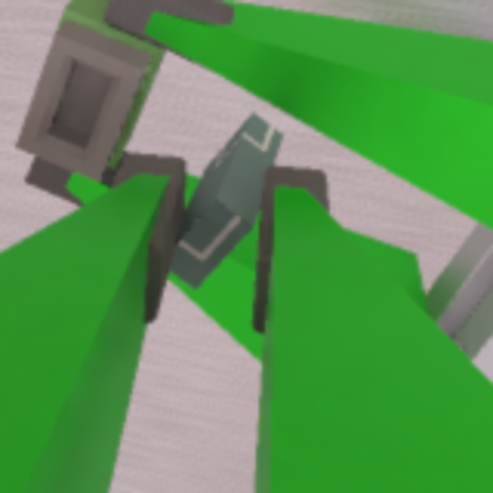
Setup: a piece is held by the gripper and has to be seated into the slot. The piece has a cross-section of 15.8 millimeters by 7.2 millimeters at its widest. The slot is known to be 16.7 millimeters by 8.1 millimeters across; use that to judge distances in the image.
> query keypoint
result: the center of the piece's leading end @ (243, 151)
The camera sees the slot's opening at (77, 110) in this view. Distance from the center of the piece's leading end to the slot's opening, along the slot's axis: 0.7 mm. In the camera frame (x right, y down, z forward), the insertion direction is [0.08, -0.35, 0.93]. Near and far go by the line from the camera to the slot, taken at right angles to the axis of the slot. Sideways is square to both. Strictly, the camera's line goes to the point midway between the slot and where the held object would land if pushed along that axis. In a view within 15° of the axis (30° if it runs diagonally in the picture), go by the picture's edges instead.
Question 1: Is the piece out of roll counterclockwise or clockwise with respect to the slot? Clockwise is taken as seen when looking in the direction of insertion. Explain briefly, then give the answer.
Across its leading end, its midline runs from (228, 140) to (259, 163)
Matched to the slot, that would run from (226, 143) to (261, 159)
So it's rolled about 14° clockwise
So: clockwise
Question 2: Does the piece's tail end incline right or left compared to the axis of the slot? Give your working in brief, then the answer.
Leading end at (243, 151)
30 mm back along its center line: (206, 243)
If it were straight, that would be at (220, 245)
The difference has a component of 13.8 px left
At about 6.4 px/mm, that's 13.8 / 6.4 = 2.2 mm
Its tail end leans asin(2.2 / 30) = 4° that way, so its leading end points right
So: left
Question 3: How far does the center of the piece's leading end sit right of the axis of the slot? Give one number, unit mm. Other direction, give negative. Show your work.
Leading end at (243, 151), slot at (77, 110)
Gap along the axis ≈ 0.7 mm
Pushed straight in, it lands at (244, 150)
Its miss has a component of 168.3 px right
Scale that way ≈ 5.31 px/mm
Offset = 168.3 / 5.31 = 31.7 mm
So: +31.7
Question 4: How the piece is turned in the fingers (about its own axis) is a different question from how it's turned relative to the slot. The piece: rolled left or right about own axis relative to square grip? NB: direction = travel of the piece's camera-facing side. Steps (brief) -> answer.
Across its leading end, its midline runs from (228, 140) to (259, 163)
Square in the fingers, that would run from (225, 148) to (262, 154)
So it's rolled about 32° right
So: right
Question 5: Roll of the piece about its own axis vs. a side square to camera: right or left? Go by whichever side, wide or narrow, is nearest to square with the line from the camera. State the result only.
right
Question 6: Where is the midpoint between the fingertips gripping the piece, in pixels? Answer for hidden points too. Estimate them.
(223, 192)
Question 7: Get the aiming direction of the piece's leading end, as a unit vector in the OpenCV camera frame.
[0.16, -0.34, 0.93]
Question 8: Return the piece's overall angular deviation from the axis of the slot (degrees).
4°
